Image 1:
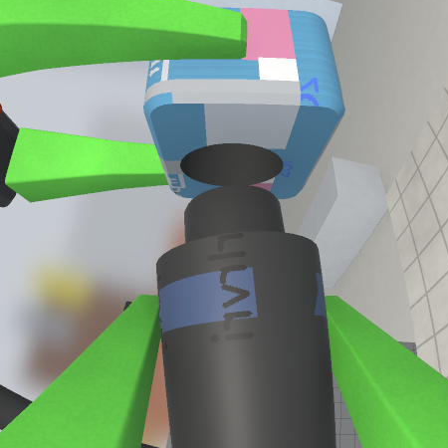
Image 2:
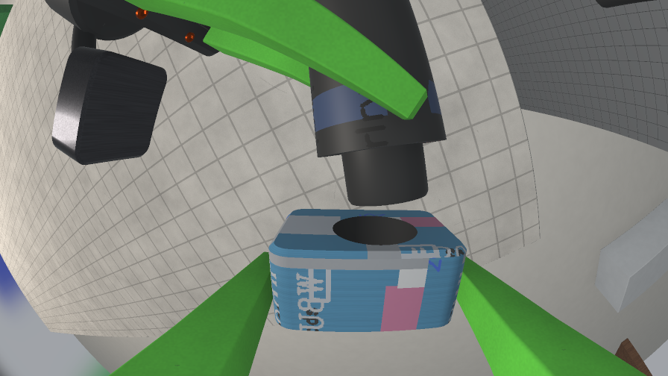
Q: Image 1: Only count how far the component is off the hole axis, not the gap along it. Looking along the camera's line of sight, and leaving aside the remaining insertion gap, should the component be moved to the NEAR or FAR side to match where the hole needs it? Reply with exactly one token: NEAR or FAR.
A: NEAR
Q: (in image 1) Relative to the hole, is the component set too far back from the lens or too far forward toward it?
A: Too far back from the lens, 4 mm.
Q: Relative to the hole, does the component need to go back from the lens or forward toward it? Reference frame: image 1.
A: Forward toward the lens, 4 mm.
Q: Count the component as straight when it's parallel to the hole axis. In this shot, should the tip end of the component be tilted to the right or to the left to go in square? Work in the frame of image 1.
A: It should be tilted to the right.
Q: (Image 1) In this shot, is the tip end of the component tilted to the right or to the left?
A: It's tilted to the left.
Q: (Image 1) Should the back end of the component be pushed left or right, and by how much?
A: Left, 6°
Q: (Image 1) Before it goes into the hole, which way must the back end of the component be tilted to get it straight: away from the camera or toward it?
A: The back end must be tilted 9° away from the camera.
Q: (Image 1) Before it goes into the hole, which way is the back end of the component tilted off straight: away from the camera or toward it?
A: The back end is tilted 9° toward the camera.
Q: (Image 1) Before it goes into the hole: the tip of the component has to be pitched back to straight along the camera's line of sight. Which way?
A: Toward the lens
